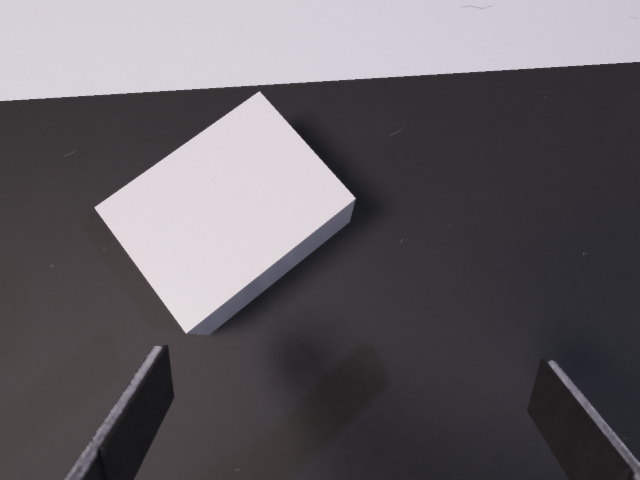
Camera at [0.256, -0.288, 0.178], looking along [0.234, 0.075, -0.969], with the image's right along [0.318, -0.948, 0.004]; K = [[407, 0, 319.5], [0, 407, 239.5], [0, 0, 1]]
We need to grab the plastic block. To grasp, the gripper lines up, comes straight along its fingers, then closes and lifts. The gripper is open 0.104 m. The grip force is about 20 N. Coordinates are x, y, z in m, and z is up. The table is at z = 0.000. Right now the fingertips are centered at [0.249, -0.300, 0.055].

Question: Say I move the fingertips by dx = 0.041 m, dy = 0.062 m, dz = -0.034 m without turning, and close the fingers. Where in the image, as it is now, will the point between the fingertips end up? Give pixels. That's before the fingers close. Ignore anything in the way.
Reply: [229, 219]

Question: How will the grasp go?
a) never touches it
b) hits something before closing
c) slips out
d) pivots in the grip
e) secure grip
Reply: e

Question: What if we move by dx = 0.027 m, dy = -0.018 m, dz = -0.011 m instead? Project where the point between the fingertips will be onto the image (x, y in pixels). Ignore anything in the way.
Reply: [427, 310]

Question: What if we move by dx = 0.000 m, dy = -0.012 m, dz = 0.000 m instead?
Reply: [390, 391]
